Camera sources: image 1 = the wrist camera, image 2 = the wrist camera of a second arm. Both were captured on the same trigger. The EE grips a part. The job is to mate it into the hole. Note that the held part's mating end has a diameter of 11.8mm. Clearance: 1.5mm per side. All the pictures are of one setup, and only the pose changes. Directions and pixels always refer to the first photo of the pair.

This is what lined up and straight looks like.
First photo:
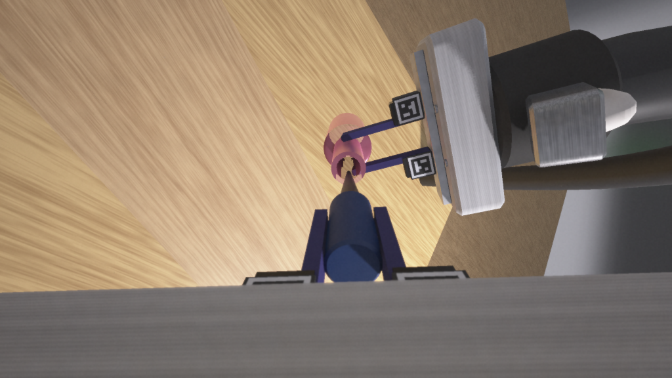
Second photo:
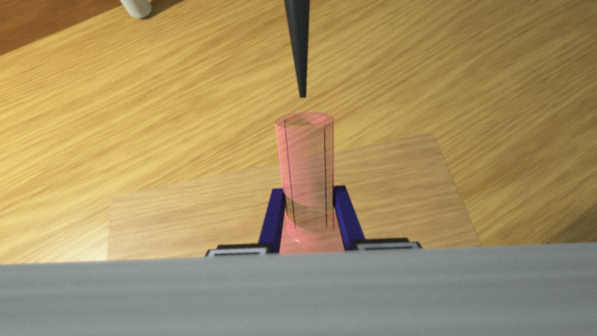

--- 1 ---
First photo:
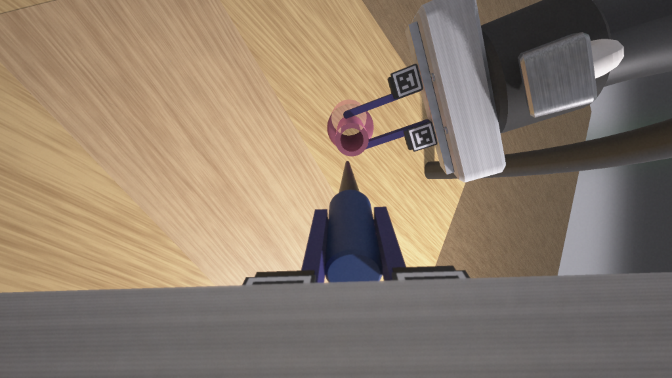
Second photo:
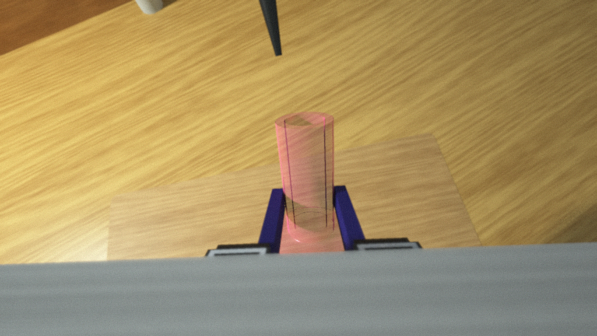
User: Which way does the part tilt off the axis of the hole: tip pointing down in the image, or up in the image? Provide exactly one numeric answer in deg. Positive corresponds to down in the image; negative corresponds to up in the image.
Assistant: -7
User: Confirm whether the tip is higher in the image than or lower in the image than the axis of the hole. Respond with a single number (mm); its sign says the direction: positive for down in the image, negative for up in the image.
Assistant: 9.1
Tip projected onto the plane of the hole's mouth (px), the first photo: (347, 154)
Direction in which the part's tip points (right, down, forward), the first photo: [0.02, -0.46, 0.89]
